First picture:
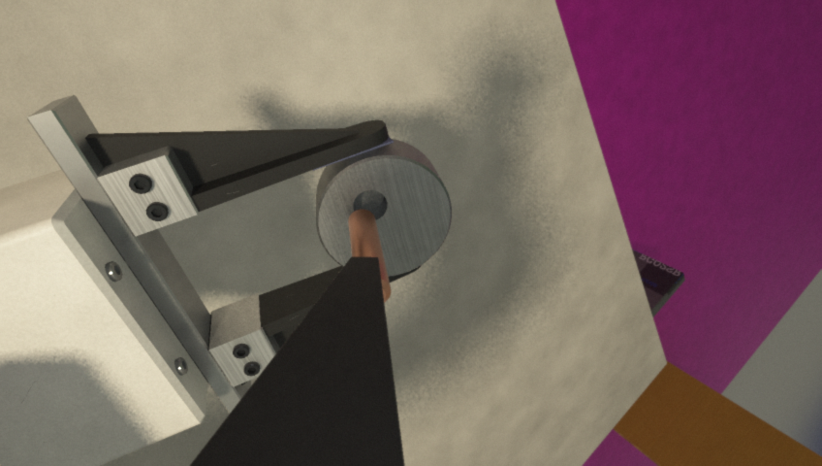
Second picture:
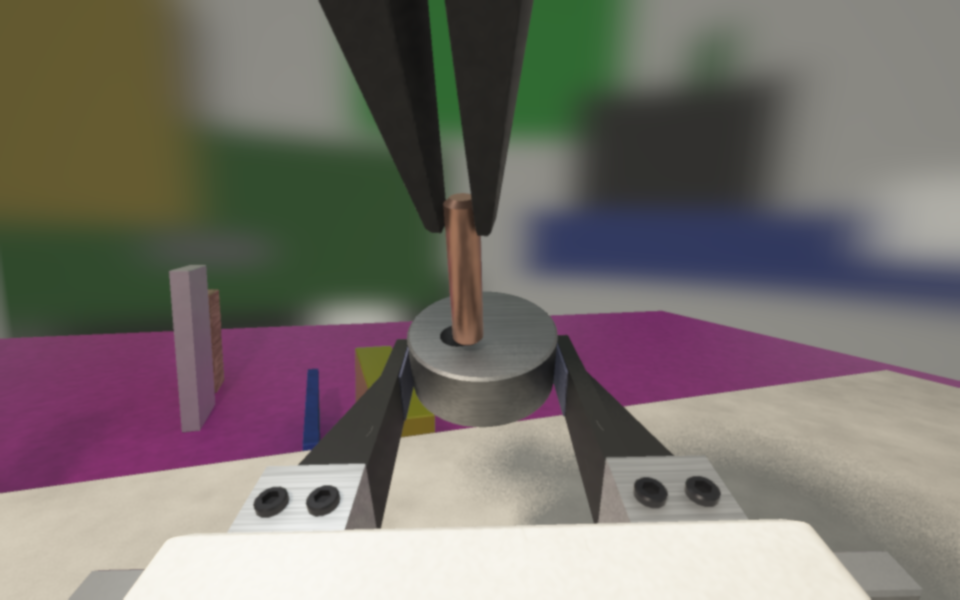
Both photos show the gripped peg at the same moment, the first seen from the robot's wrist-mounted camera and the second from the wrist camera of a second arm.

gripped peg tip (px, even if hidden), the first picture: (361, 219)
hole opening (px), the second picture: (458, 335)
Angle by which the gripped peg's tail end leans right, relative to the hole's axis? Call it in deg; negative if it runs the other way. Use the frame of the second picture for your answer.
0
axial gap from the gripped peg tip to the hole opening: 1.2 mm
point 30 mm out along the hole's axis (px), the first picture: (382, 261)
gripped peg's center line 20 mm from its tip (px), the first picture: (367, 255)
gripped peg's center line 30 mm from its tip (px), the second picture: (463, 230)
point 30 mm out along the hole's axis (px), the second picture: (451, 229)
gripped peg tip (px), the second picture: (468, 339)
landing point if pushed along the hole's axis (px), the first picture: (361, 217)
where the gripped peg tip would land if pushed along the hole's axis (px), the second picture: (468, 343)
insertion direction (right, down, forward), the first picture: [-0.17, -0.49, 0.85]
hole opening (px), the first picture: (370, 205)
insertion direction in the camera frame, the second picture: [0.02, 0.85, 0.53]
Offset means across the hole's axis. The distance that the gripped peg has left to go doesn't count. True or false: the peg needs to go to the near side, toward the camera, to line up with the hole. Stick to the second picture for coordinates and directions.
False
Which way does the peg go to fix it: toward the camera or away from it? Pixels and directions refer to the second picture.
Away from the camera, 3.7 mm.
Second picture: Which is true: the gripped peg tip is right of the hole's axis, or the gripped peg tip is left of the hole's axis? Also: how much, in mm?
right, 2.5 mm
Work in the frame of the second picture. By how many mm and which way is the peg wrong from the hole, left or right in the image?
2.5 mm right
